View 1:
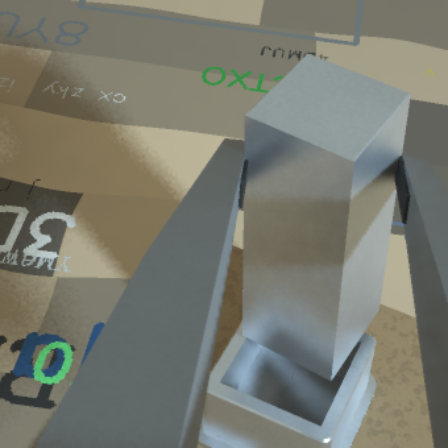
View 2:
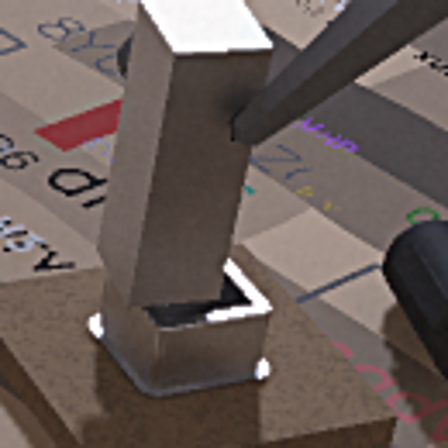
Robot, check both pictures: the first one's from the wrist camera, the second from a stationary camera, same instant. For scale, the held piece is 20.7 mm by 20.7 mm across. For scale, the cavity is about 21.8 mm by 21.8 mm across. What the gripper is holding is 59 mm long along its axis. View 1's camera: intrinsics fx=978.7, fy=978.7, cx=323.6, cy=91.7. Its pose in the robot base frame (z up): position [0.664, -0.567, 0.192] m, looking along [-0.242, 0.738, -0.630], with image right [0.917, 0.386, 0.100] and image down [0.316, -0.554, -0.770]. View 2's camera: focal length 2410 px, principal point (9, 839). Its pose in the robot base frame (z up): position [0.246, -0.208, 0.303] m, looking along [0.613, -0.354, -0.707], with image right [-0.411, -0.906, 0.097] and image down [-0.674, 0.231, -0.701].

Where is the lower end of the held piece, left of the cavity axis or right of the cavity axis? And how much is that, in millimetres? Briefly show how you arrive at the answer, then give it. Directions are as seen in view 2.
Tip at (157, 275), cavity at (188, 285)
Gap along the axis ≈ 3.5 mm
Pushed straight in, it lands at (154, 290)
Its miss has a component of 32.8 px left
Scale that way ≈ 4.67 px/mm
Offset = 32.8 / 4.67 = 7.0 mm
Final answer: 7.0 mm left
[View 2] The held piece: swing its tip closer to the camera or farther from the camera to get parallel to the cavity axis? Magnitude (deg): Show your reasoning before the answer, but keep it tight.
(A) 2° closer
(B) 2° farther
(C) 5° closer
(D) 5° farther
Tip at (157, 275)
50 mm back along its center line: (198, 62)
If it were straight, that would be at (192, 57)
The difference has a component of 3.9 px closer to the camera
At about 2.39 px/mm, that's 3.9 / 2.39 = 1.6 mm
Its upper end leans asin(1.6 / 50) = 2° that way, so its tip points farther from the camera
Final answer: A
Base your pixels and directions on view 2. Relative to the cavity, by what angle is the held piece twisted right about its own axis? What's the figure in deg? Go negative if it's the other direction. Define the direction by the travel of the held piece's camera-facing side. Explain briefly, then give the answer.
Across its tip, its midline runs from (111, 279) to (202, 272)
Matched to the cavity, that would run from (114, 282) to (199, 268)
So it's rolled about 7° left
Final answer: -7
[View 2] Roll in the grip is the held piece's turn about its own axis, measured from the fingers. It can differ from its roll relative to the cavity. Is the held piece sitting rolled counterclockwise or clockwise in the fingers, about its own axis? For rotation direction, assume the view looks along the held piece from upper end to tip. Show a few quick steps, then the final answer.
Across its tip, its midline runs from (111, 279) to (202, 272)
Square in the fingers, that would run from (124, 292) to (189, 259)
So it's rolled about 28° clockwise
Final answer: clockwise
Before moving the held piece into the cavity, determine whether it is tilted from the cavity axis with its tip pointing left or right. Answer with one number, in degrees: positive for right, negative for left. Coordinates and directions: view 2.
-2
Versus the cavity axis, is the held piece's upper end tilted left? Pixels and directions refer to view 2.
no
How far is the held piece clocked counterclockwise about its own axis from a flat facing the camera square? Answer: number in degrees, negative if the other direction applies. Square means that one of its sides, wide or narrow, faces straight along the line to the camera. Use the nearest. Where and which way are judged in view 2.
26
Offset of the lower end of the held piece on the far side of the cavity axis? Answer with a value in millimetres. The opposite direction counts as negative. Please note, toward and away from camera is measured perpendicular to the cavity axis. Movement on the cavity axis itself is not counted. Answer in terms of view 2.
-3.9
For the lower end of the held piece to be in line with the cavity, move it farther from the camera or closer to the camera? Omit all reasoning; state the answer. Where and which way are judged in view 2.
farther
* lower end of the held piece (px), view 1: (311, 322)
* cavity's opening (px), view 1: (292, 361)
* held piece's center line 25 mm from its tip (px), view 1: (318, 239)
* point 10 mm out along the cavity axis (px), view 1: (296, 331)
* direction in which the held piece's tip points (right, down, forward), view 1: [-0.06, 0.78, 0.62]
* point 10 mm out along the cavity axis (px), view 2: (196, 244)
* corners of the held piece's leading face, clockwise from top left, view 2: (96, 251), (185, 244), (219, 300), (127, 308)
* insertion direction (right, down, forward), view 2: [-0.10, 0.70, 0.71]
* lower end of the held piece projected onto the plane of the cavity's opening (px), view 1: (310, 333)
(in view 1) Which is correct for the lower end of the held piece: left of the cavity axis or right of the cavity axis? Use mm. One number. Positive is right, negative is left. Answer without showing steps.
2.8
